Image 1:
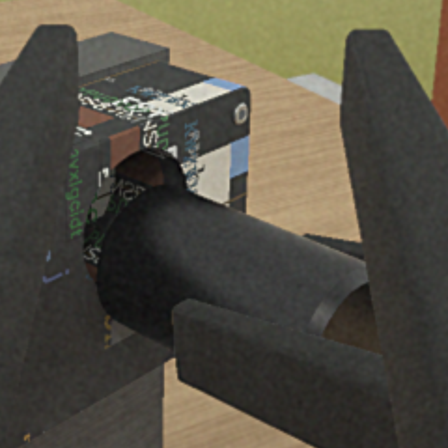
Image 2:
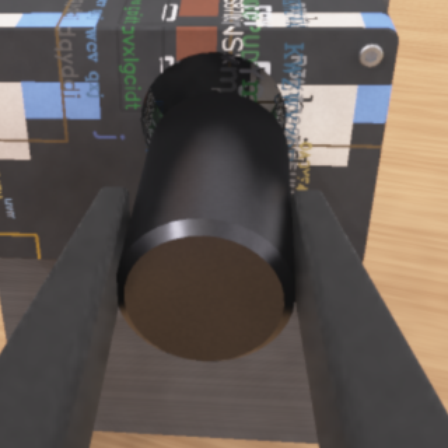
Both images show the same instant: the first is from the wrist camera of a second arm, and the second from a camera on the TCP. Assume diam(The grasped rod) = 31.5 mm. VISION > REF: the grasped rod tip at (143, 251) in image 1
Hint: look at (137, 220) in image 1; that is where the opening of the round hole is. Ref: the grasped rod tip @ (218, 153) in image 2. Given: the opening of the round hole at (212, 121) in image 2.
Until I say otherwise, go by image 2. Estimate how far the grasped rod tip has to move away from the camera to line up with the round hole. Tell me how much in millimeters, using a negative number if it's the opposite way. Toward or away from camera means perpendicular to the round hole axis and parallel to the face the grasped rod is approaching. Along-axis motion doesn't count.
-7.6
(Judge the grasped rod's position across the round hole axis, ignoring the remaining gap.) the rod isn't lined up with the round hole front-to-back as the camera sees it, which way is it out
back, away from the camera
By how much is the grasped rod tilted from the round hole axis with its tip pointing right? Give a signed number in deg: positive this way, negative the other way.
+2
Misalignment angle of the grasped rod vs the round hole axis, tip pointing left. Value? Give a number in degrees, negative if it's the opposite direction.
-2
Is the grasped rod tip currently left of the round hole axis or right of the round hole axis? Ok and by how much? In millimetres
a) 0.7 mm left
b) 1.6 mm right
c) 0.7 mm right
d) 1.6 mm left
b
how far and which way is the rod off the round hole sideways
1.6 mm right
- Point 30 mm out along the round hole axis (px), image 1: (250, 268)
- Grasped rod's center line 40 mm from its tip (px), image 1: (293, 321)
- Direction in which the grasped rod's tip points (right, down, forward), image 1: [-0.68, -0.27, 0.69]
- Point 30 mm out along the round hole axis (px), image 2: (208, 190)
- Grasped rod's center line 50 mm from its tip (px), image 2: (204, 286)
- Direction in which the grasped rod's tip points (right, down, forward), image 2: [0.14, -0.58, 0.80]
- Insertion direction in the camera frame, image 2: [0.11, -0.58, 0.81]
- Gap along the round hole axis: 0.5 mm
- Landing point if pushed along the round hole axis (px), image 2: (218, 152)
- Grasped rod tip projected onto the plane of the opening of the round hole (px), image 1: (142, 251)
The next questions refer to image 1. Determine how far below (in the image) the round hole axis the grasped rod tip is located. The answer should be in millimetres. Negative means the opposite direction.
+5.5
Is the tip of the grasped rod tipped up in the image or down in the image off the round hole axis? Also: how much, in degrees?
Up, 1 degree
